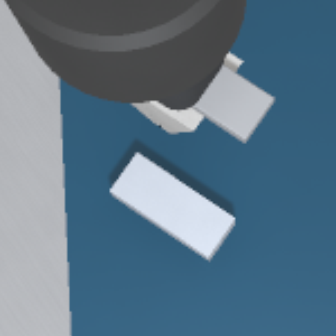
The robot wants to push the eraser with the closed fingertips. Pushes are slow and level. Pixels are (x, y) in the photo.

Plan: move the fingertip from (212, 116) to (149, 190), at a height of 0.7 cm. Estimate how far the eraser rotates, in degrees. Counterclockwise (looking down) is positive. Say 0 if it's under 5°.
30
